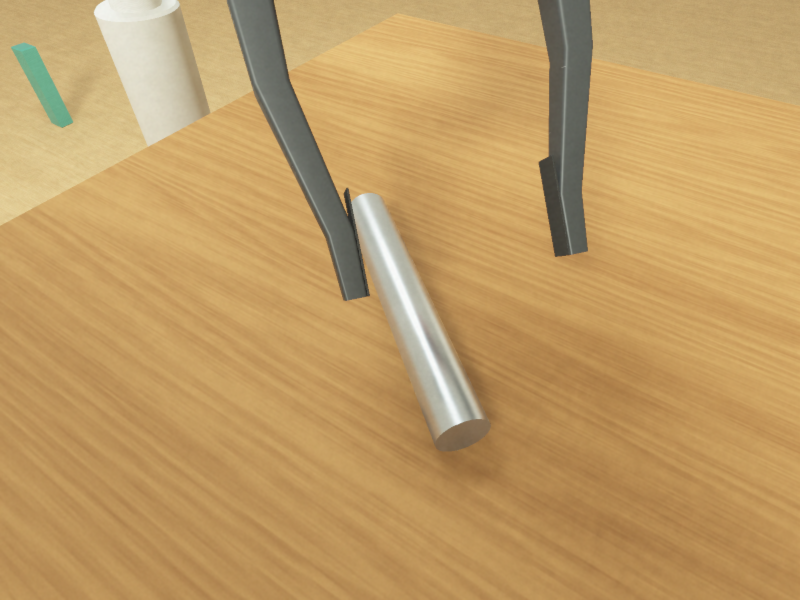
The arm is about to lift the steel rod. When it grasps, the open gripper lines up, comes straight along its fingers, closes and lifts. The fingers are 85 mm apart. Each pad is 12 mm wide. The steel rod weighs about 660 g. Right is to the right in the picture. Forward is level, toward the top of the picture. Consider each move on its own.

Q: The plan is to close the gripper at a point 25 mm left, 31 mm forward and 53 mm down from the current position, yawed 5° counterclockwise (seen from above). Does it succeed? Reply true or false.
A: true

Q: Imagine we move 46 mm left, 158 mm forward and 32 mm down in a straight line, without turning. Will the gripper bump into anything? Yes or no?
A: No

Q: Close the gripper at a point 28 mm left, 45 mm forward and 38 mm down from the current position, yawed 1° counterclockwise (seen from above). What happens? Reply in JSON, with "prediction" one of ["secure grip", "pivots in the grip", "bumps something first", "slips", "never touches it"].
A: {"prediction": "slips"}

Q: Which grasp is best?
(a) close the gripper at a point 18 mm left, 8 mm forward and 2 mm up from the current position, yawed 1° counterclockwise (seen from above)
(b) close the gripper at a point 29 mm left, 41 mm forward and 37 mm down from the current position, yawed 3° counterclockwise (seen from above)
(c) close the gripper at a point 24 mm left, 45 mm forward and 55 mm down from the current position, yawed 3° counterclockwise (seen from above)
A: (c)

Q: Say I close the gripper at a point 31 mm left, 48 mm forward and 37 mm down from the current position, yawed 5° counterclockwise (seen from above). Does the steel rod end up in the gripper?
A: No

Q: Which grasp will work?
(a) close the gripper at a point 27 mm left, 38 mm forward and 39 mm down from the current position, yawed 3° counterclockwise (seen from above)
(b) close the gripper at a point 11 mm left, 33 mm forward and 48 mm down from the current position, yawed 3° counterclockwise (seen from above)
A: (b)

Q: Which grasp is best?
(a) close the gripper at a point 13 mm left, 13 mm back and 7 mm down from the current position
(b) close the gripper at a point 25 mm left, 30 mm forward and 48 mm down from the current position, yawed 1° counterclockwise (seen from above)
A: (b)

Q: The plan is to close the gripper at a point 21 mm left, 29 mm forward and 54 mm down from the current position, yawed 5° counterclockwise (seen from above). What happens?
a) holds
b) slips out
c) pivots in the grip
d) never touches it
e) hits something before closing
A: a
